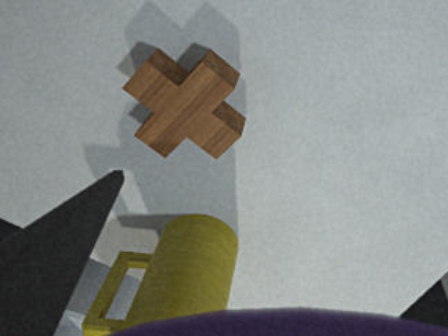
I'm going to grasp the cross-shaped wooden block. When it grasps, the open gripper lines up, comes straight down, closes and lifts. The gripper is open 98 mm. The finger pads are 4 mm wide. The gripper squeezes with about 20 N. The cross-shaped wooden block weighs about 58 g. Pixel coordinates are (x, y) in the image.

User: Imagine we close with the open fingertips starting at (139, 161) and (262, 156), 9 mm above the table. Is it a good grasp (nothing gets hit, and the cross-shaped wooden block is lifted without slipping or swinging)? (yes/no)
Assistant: no
